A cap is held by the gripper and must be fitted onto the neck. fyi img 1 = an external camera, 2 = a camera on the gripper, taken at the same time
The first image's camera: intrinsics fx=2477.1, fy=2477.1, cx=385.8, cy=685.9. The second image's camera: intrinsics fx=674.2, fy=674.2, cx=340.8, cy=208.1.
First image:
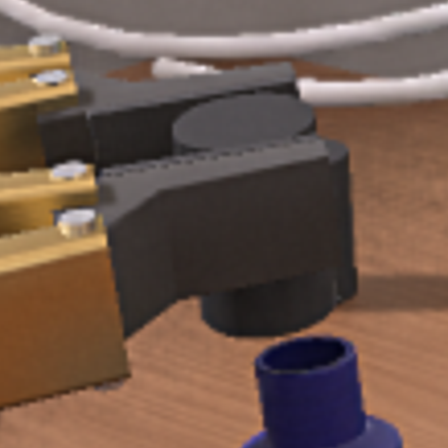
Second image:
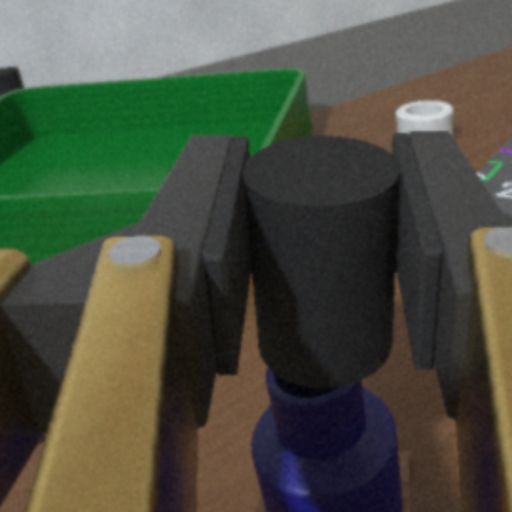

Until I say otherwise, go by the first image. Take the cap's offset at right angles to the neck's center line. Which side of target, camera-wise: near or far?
Near.
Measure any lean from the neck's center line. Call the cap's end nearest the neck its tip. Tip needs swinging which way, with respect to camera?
Toward the camera.
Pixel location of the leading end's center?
x=270, y=308
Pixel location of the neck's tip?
x=304, y=354
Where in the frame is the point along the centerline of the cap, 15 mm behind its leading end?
x=255, y=210
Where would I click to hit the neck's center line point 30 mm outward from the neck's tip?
x=273, y=153
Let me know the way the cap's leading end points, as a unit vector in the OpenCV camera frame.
[0.10, 0.81, 0.57]
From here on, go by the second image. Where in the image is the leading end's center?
x=325, y=340
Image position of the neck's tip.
x=312, y=368
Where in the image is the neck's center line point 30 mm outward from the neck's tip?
x=284, y=204
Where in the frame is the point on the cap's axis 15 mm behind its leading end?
x=323, y=254
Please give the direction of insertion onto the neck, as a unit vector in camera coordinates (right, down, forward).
[0.10, 0.86, 0.50]
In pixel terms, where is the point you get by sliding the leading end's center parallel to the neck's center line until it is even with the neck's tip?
x=332, y=385
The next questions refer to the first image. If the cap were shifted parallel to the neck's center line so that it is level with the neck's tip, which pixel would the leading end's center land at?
x=279, y=367
